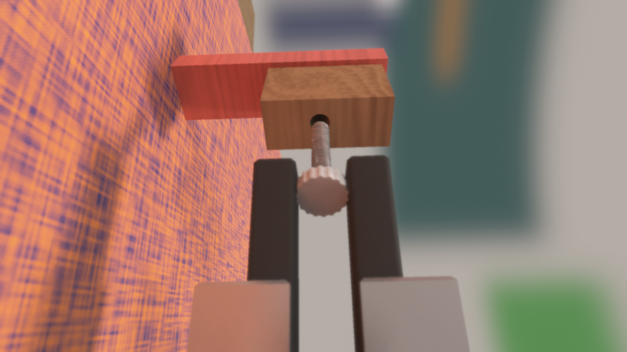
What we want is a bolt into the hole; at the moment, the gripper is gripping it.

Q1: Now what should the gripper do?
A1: It's lined up and straight, so guide it straight in.
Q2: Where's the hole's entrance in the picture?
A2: [320, 123]
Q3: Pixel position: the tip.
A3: [320, 128]
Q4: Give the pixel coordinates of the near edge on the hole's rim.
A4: [319, 113]
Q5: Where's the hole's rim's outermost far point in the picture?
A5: [320, 131]
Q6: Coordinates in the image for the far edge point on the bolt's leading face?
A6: [320, 136]
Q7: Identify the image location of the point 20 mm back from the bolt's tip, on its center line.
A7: [321, 161]
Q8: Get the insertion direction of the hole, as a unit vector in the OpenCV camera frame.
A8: [0.00, -0.61, 0.79]
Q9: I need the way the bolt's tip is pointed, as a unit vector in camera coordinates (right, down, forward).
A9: [0.00, -0.61, 0.80]
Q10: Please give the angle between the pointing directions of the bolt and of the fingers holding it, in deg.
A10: 28
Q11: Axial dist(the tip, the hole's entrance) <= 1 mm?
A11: no
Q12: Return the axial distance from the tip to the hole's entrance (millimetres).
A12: 4.8
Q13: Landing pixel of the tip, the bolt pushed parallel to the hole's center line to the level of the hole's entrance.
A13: [319, 122]
